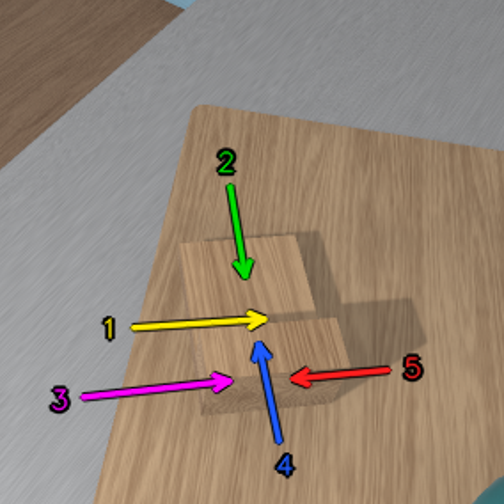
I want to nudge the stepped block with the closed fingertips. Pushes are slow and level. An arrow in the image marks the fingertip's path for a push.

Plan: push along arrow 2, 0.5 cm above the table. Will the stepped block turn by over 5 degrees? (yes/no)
no
